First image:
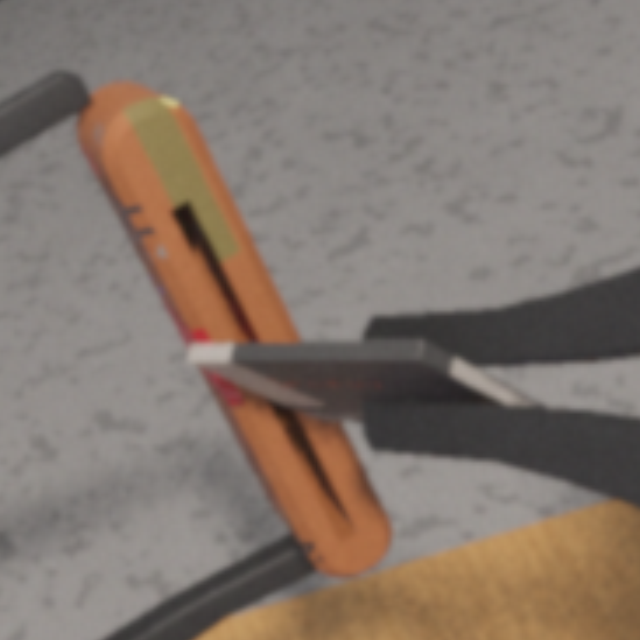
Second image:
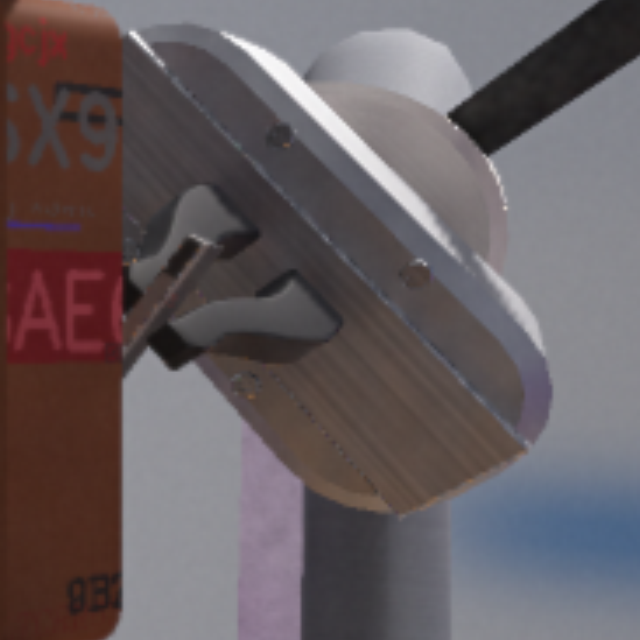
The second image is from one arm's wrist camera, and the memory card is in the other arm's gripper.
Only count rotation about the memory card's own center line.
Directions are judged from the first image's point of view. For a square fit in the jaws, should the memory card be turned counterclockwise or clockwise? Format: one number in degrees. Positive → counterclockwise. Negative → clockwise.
17
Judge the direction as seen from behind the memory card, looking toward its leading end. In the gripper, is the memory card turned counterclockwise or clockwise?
Clockwise
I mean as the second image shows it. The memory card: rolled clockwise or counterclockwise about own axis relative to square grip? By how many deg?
Counterclockwise, 17 degrees
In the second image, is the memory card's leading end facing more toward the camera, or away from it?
Toward
